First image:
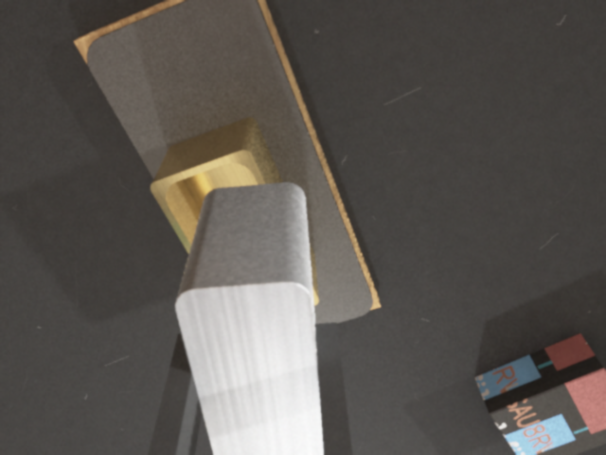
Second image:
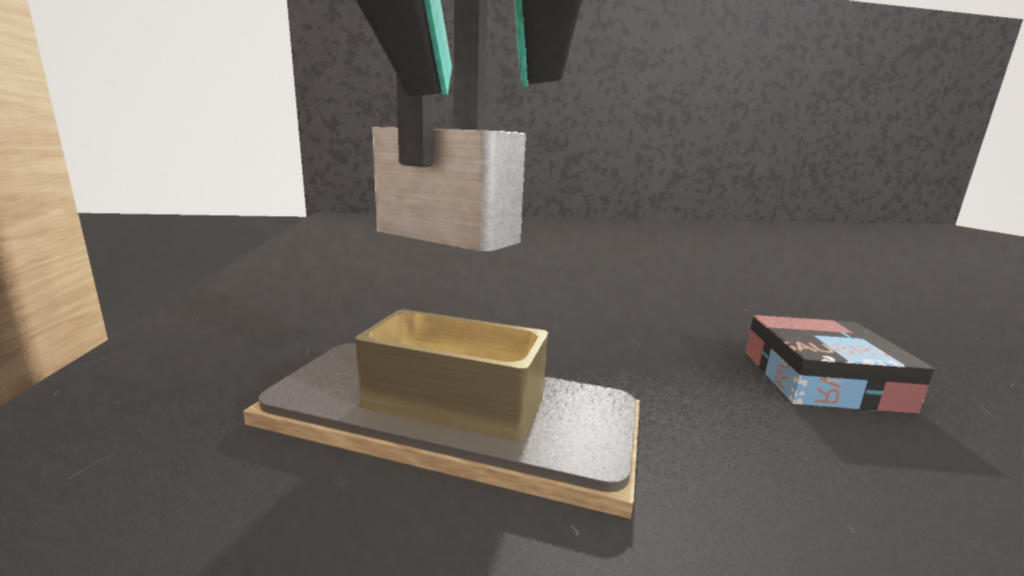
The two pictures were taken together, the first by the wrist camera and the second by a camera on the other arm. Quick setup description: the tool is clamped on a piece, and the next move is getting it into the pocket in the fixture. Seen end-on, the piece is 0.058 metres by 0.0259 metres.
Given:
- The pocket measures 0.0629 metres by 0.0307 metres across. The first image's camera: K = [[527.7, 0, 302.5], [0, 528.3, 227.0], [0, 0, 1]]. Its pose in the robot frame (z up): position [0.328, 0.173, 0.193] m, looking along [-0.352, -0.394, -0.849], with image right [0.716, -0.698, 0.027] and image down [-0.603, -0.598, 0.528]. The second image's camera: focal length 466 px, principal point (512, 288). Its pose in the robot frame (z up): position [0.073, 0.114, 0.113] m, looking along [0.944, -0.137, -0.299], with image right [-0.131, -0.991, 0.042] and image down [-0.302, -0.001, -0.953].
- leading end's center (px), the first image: (265, 277)
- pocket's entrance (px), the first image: (240, 248)
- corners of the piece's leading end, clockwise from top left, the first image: (200, 188), (303, 180), (317, 349), (233, 355)
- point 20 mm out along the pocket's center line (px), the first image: (236, 284)
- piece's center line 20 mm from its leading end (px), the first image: (262, 326)
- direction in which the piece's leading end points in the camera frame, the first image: [-0.03, -0.53, 0.85]
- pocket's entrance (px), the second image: (454, 334)
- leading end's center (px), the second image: (446, 235)
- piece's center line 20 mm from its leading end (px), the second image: (446, 185)
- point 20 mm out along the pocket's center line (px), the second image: (455, 286)
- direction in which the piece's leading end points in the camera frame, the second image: [-0.04, 0.95, 0.30]
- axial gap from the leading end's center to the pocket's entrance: 35.8 mm
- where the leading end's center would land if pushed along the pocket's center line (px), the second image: (446, 318)
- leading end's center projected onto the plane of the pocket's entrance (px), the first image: (268, 212)

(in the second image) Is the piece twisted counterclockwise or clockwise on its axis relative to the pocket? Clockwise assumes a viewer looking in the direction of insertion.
clockwise

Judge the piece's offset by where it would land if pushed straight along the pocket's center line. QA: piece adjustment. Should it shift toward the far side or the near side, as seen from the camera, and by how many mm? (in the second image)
Near side, 17.5 mm

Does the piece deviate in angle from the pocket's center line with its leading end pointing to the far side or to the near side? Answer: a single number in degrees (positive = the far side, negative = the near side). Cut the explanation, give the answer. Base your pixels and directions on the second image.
0.0

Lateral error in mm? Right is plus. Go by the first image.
8.4 mm

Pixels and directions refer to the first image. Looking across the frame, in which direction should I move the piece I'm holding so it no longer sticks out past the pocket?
To the left.
